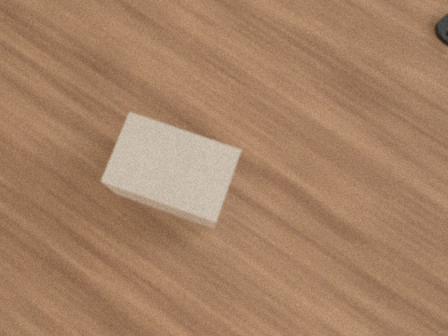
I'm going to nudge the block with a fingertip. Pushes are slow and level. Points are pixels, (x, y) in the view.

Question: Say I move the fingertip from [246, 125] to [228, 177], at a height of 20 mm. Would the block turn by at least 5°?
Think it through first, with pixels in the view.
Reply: In the view, it goes mostly down.
The center of mass is at [174, 173].
The push's line passes right of the center of mass.
Pushing down, right of the center of mass, turns it clockwise.
Answer: Yes
